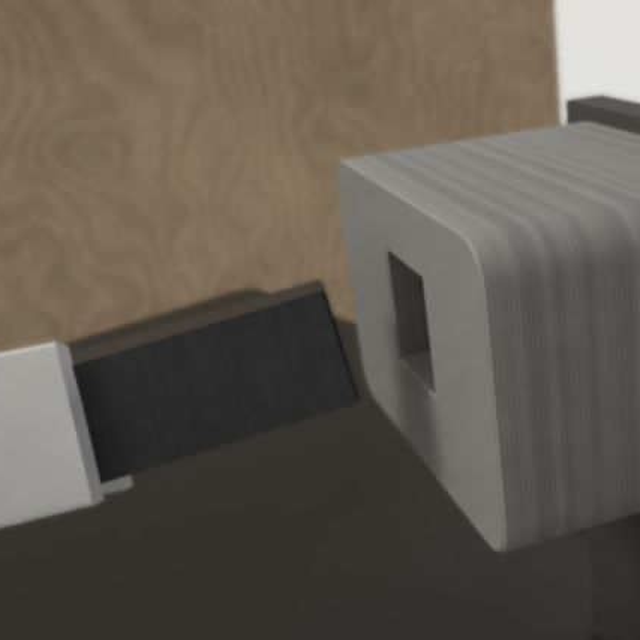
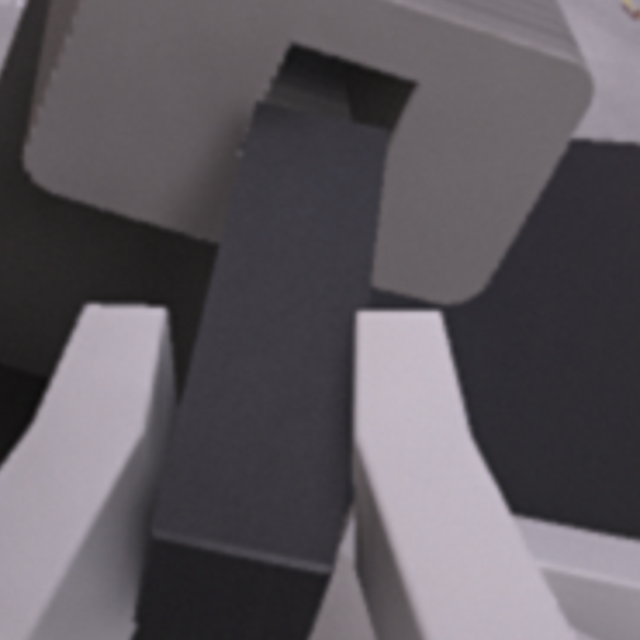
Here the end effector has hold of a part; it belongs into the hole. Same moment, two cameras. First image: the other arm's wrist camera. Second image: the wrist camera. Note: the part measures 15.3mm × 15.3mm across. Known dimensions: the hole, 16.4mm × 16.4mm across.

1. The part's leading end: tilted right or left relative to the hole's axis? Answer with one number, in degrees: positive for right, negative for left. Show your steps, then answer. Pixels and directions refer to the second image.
Leading end at (310, 163)
50 mm back along its center line: (246, 506)
If it were straight, that would be at (353, 479)
The difference has a component of 111.6 px left
At about 11.36 px/mm, that's 111.6 / 11.36 = 9.8 mm
Its back end leans asin(9.8 / 50) = 11° that way, so its leading end points right
Answer: +11

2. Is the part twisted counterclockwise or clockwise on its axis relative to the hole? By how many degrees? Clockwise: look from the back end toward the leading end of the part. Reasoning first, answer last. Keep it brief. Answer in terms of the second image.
Across its leading end, its midline runs from (249, 150) to (371, 177)
Matched to the hole, that would run from (253, 141) to (367, 186)
So it's rolled about 12° counterclockwise
Answer: counterclockwise, 12°

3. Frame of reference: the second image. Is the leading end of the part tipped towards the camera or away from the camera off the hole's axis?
towards

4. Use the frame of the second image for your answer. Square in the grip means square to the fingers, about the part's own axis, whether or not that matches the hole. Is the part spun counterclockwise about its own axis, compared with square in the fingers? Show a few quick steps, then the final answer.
Across its leading end, its midline runs from (249, 150) to (371, 177)
Square in the fingers, that would run from (249, 160) to (373, 167)
So it's rolled about 12° clockwise
Answer: no
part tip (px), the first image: (340, 337)
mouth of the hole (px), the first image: (409, 321)
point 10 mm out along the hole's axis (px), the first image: (337, 336)
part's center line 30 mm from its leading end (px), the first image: (121, 404)
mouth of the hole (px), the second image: (328, 119)
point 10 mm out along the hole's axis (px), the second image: (335, 166)
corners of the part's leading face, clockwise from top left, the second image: (260, 102), (384, 130), (359, 221), (240, 195)
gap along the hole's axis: 9.2 mm
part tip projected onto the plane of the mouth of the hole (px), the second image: (305, 121)
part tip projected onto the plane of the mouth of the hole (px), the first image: (404, 323)

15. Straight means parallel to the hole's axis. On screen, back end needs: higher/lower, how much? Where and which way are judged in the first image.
Higher, 5°

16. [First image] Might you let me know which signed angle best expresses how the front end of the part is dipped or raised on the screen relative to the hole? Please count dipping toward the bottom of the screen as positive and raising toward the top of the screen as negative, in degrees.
-5°

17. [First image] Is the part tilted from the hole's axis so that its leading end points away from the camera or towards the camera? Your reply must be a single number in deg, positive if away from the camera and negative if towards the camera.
-11
